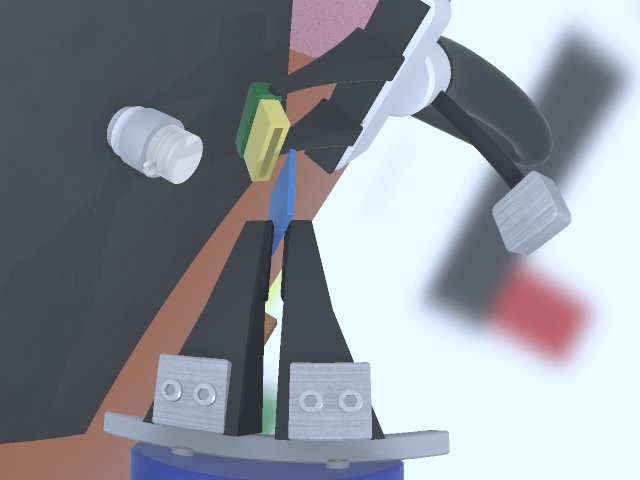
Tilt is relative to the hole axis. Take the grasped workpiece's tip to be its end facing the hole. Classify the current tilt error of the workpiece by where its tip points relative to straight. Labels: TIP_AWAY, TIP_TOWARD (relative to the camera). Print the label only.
TIP_AWAY
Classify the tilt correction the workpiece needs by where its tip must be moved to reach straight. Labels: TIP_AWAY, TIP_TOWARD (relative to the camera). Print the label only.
TIP_TOWARD
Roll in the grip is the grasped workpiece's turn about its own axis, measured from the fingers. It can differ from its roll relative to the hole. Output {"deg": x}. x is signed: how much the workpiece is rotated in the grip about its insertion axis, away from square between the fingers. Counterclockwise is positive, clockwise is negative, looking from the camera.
{"deg": -24}
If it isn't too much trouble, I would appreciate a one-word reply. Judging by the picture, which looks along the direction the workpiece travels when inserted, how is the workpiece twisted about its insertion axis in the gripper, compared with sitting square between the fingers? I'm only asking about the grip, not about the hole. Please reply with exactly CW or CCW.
CW
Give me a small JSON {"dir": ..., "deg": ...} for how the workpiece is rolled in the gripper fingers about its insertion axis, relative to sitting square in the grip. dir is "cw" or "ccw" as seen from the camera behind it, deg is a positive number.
{"dir": "cw", "deg": 24}
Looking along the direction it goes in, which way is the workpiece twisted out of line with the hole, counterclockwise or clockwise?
It's twisted 3° clockwise out of line.
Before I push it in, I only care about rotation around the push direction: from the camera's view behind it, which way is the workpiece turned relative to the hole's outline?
Clockwise
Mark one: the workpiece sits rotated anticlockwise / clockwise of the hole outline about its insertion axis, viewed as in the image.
clockwise
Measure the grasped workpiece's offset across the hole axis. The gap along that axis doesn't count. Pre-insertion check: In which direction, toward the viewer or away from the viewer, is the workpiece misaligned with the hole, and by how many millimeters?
Away from the viewer, 8 mm
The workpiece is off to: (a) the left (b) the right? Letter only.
b
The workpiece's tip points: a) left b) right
b
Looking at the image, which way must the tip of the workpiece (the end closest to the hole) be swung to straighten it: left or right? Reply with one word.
left
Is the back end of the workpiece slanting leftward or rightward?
It slants leftward.
